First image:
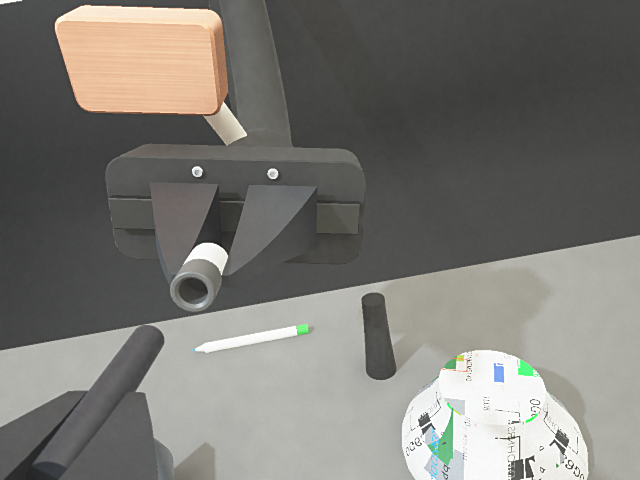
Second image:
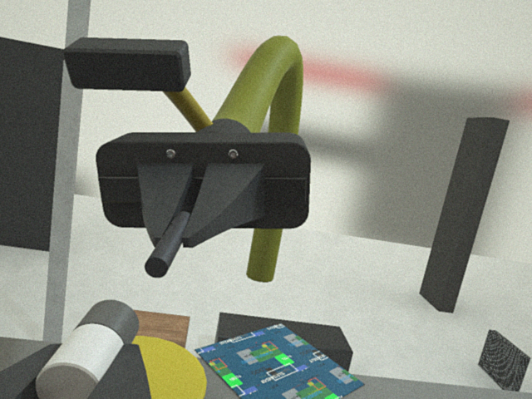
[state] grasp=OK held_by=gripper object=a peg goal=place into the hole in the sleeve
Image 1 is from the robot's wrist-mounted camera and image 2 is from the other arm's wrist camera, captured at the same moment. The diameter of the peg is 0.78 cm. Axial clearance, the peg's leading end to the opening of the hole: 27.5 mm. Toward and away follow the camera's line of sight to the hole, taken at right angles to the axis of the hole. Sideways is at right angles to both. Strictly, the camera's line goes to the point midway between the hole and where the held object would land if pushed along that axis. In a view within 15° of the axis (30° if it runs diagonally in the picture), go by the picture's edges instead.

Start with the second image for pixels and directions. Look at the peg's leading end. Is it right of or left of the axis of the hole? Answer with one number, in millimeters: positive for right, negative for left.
2.0
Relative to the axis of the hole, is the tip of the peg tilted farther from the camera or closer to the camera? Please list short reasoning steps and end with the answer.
Tip at [156, 267]
30 mm back along its center line: [177, 231]
If it were straight, that would be at [176, 234]
The difference has a component of 2.8 px closer to the camera
At about 2.27 px/mm, that's 2.8 / 2.27 = 1.2 mm
Its rear end leans asin(1.2 / 30) = 2° that way, so its tip points farther from the camera
So: Farther
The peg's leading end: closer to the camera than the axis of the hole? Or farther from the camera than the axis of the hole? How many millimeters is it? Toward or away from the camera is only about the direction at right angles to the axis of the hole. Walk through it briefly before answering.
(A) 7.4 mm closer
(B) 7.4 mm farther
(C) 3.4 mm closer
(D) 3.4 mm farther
The second image: tip at [156, 267], hole at [113, 321]
The first image: tip at [148, 339], hole at [192, 292]
Let g be the gap along the axis, d the offset away from the second image's camera, and s the offset to the right in the second image
s ≈ 2.0 mm
In the second image it looks 20.2 mm out along the axis: 0.64 g - 0.77 d + 0.01 s = 20.2
In the first image it looks 14.4 mm out along the axis: 0.52 g + 0.4 d + 0.76 s = 14.4
Solving: g = 27.4 mm, d = -3.4 mm
So: C
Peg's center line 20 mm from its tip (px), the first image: [113, 390]
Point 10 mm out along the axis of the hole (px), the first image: [183, 309]
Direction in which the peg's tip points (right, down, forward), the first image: [0.00, -0.32, 0.95]
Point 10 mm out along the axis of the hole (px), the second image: [127, 300]
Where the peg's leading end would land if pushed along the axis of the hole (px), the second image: [126, 316]
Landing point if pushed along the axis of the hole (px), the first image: [180, 287]
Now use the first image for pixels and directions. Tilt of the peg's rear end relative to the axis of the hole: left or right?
Left
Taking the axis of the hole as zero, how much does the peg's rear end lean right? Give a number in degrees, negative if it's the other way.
-2
